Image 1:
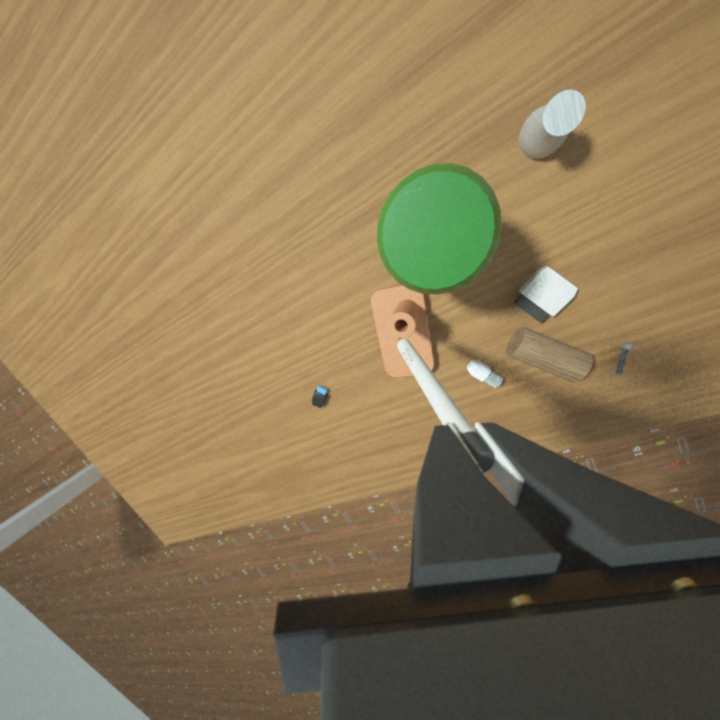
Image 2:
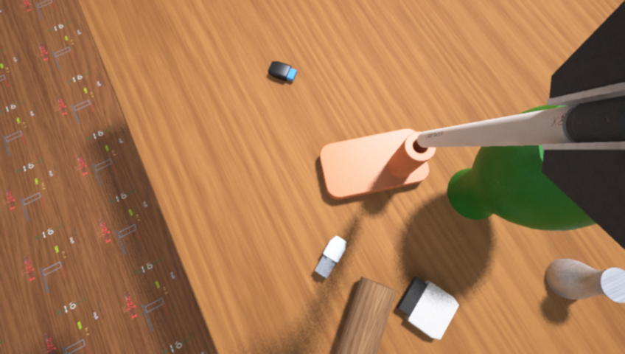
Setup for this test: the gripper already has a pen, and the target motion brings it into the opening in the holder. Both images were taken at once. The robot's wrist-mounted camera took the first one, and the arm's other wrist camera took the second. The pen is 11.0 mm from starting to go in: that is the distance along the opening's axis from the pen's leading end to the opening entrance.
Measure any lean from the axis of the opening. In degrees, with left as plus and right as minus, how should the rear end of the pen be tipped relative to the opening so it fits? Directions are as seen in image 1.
+18°
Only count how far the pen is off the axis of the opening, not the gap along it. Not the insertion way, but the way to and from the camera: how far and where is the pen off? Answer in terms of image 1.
6.0 mm too far from the camera
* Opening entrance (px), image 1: (401, 325)
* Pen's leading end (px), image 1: (399, 337)
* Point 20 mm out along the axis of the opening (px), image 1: (398, 333)
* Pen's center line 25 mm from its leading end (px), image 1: (407, 349)
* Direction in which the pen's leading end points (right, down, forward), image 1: [-0.09, -0.39, 0.92]
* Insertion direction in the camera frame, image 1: [0.23, -0.38, 0.90]
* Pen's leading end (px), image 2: (416, 140)
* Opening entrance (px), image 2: (420, 146)
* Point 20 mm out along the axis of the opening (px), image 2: (431, 135)
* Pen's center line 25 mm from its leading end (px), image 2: (430, 138)
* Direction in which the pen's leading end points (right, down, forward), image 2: [0.03, -0.09, 0.99]
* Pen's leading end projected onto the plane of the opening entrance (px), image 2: (411, 145)
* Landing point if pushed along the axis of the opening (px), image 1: (400, 333)
